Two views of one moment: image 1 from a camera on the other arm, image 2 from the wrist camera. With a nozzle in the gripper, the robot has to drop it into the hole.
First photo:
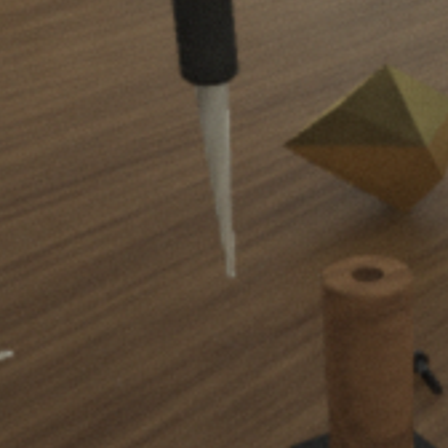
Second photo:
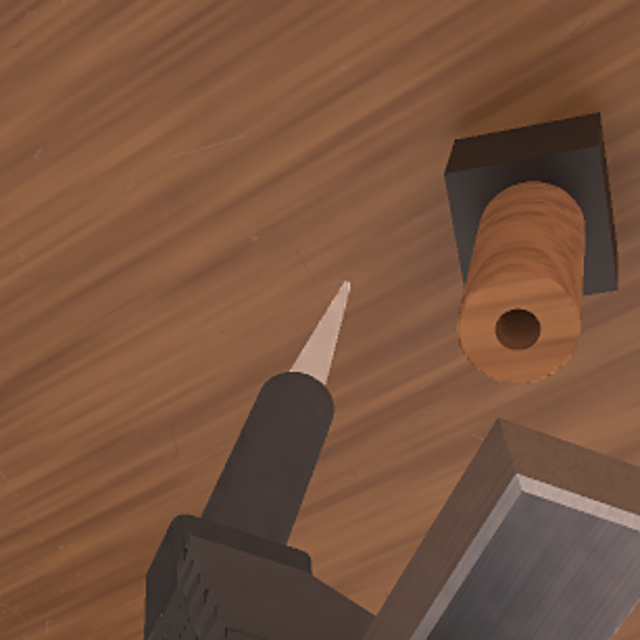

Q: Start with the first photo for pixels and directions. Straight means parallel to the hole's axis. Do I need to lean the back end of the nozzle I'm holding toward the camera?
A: No.
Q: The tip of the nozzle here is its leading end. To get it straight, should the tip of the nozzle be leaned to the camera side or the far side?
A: Lean it 2° to the camera side.
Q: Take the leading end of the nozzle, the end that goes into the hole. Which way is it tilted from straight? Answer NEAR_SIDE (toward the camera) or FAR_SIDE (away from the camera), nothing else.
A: FAR_SIDE
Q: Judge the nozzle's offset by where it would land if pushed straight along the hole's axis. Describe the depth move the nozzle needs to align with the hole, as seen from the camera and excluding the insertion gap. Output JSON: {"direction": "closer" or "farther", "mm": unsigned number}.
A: {"direction": "farther", "mm": 1}
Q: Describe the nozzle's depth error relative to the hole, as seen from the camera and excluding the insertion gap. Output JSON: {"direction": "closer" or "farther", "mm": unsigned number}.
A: {"direction": "closer", "mm": 1}
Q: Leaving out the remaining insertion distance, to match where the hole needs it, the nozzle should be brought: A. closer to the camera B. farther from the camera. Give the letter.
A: B
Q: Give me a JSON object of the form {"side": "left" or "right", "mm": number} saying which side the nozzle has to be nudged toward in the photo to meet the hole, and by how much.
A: {"side": "right", "mm": 25}
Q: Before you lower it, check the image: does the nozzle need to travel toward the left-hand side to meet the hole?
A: No
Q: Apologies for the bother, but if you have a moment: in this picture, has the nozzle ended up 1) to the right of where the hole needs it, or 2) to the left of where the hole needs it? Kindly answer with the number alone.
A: 2
